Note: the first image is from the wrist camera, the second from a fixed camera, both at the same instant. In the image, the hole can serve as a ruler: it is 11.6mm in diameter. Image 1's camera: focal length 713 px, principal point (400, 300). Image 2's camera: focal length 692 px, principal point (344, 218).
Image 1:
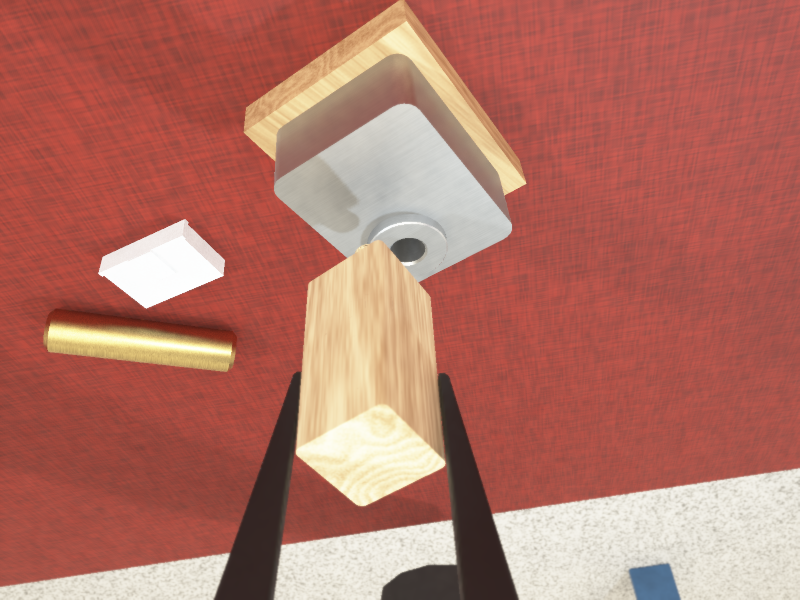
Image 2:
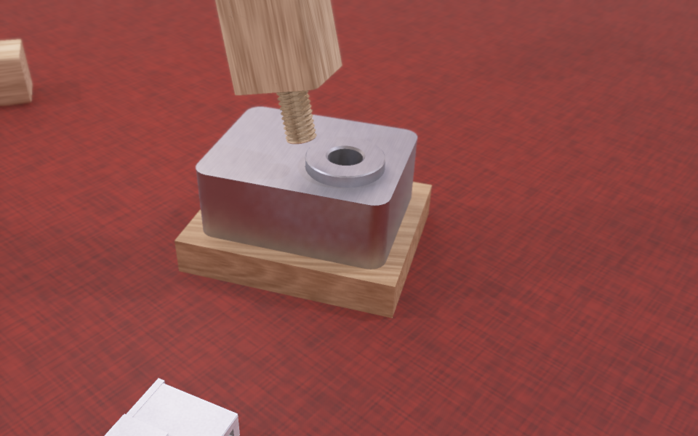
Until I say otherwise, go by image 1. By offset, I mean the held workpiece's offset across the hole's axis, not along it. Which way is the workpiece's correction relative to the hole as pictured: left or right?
Right

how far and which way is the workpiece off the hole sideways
12.4 mm left

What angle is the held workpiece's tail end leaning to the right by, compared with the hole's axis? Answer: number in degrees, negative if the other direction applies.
-1

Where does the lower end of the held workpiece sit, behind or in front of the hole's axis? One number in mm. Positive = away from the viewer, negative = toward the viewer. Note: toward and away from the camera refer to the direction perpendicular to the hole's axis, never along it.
-7.4

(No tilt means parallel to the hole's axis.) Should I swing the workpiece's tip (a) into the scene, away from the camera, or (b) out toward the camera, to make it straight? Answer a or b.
b

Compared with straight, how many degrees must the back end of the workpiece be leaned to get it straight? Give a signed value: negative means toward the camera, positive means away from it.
+14°
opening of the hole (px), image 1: (407, 251)
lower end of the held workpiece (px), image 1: (369, 256)
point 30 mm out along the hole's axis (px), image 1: (416, 323)
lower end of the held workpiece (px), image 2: (301, 139)
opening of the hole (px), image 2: (345, 155)
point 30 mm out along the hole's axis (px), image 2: (348, 69)
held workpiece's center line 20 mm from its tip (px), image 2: (289, 77)
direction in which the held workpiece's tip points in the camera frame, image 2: [0.16, 0.89, 0.43]
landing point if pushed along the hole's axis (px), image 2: (301, 159)
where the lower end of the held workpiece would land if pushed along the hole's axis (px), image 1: (368, 239)
